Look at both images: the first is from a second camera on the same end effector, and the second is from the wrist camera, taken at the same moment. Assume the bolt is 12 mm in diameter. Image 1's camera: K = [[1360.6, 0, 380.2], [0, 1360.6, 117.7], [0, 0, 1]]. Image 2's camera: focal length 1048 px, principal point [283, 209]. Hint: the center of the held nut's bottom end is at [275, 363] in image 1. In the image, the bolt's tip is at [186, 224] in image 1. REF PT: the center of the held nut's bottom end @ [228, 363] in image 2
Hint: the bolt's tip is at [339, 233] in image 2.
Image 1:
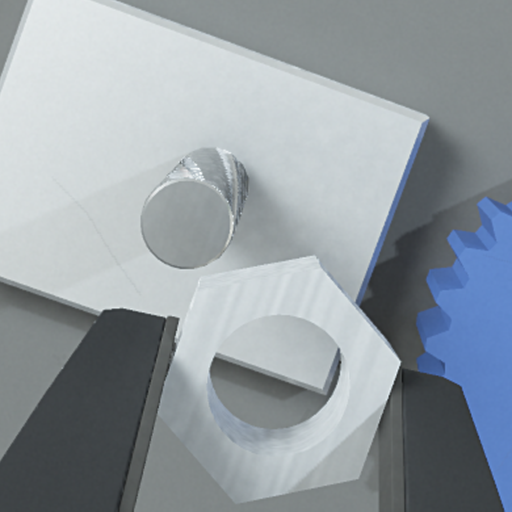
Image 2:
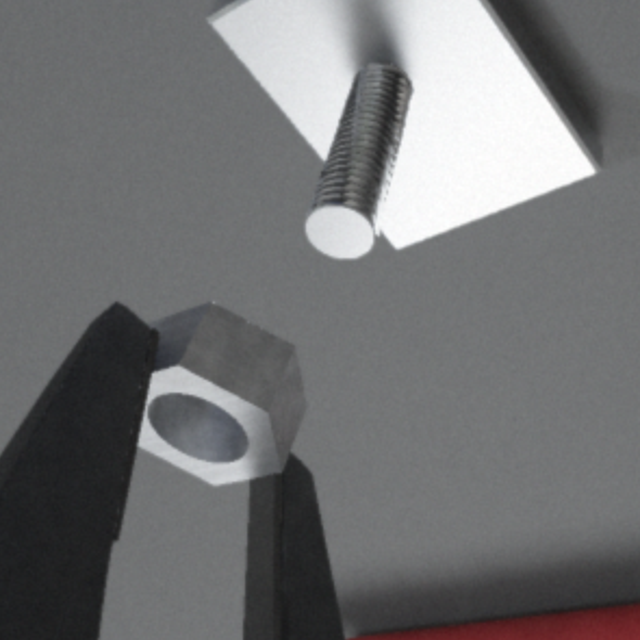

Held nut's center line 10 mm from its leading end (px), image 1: [278, 385]
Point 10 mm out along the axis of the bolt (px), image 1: [178, 237]
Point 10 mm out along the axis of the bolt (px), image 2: [326, 276]
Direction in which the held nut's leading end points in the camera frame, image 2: [0.31, -0.65, 0.70]
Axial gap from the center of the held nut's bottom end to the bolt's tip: 39.9 mm
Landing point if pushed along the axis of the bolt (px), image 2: [301, 164]
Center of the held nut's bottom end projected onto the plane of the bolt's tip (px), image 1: [283, 283]
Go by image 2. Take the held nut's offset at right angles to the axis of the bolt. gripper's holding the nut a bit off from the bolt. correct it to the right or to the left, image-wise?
to the right
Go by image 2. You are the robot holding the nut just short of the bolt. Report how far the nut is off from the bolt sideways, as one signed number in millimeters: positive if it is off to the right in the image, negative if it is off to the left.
-8.9 mm
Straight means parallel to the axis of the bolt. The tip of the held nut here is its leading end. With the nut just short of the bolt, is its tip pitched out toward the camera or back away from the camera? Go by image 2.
Out toward the camera
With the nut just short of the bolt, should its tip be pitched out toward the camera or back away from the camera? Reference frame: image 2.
Back away from the camera
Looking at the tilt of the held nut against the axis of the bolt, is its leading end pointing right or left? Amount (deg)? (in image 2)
Right, 4°
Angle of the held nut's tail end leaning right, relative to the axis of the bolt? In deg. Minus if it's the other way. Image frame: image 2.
-4
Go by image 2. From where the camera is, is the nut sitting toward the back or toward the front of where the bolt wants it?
front
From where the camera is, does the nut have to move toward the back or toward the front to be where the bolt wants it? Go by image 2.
back
